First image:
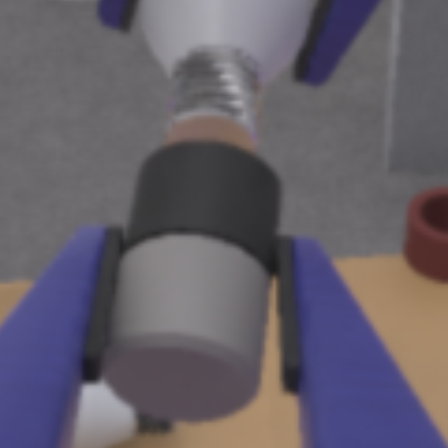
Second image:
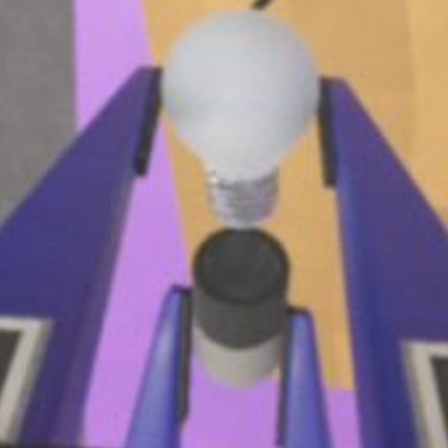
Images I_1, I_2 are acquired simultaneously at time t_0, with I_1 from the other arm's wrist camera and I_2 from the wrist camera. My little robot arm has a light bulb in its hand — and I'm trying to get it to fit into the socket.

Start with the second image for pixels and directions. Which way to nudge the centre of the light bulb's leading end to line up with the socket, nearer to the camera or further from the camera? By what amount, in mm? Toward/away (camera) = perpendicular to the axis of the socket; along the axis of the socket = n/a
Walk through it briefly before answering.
The second image: leading end at (243, 201), socket at (241, 264)
The first image: leading end at (210, 145), socket at (210, 185)
Let g be the gap along the axis, d the offset away from the second image's camera, and s the offset to the right in the second image
s ≈ 0.0 mm
In the second image it looks 11.9 mm out along the axis: 0.55 g + 0.83 d = 11.9
In the first image it looks 5.8 mm out along the axis: 0.78 g - 0.62 d - 0.1 s = 5.8
Solving: g = 12.3 mm, d = 6.2 mm
Answer: 6.2 mm nearer

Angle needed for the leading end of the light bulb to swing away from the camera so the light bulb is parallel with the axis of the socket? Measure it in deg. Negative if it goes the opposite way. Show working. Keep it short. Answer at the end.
If it were straight, the light bulb would be seen about 37° from end-on
It's seen about 40° from end-on
Its tail end leans 40 - 37 = 3° further from the camera, so its leading end points nearer to the camera
Answer: +3
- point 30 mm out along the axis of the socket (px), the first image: (235, 31)
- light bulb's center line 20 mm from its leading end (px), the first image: (220, 50)
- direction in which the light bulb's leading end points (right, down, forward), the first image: [-0.05, 0.73, -0.68]
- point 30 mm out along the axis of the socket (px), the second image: (244, 167)
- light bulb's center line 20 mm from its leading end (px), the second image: (241, 129)
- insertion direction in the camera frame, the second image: [-0.01, 0.76, 0.65]
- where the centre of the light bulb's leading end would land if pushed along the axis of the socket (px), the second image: (242, 238)
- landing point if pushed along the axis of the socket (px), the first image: (199, 211)
